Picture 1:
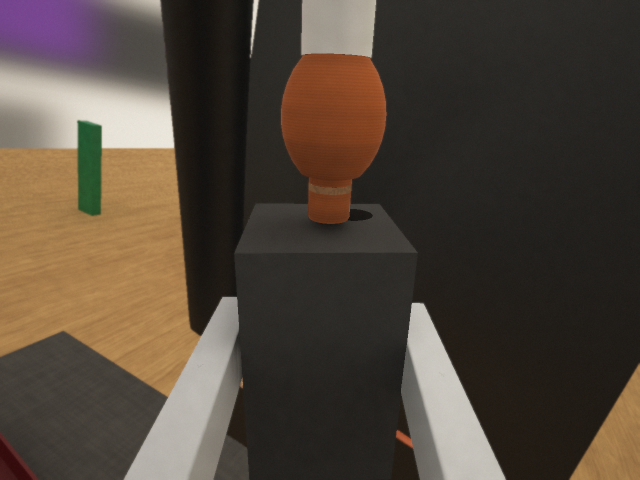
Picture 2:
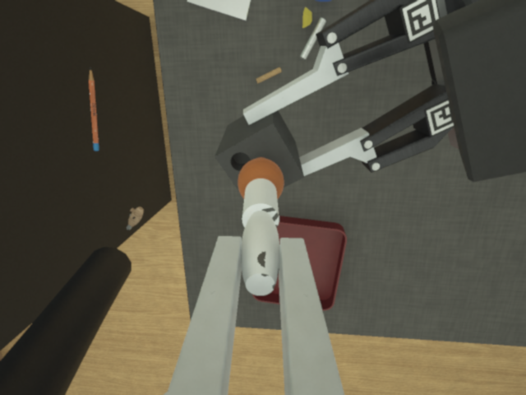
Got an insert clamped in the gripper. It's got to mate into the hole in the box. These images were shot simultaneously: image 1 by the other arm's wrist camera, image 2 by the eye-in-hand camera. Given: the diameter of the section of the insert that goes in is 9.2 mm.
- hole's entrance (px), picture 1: (351, 214)
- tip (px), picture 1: (328, 217)
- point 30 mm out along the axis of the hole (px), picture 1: (357, 81)
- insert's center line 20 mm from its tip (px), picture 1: (333, 122)
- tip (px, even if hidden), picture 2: (260, 165)
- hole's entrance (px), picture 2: (240, 161)
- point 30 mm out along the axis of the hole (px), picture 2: (235, 188)
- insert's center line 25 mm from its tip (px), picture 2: (260, 185)
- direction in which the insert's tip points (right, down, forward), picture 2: [0.00, -0.46, 0.89]
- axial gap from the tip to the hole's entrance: 1.9 mm
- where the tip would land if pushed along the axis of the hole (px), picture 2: (261, 163)
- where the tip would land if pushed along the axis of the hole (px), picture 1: (328, 225)
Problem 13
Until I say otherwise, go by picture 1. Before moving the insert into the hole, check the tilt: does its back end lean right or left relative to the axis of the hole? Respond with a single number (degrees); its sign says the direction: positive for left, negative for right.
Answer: -1
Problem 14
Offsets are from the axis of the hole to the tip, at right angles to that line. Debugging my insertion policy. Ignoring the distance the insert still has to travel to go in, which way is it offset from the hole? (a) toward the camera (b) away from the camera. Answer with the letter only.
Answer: a
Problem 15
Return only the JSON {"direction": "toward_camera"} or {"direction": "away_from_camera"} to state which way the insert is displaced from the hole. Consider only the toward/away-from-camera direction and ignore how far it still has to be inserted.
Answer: {"direction": "toward_camera"}
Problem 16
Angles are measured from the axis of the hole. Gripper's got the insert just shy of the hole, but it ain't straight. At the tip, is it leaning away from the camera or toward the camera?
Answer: Away
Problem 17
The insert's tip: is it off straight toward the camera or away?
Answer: Away, by 2°.
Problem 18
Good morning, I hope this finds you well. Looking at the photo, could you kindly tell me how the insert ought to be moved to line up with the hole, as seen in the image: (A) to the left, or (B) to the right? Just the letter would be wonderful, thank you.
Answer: B
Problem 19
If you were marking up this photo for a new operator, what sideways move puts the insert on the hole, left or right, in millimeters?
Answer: Right, 5.3 mm
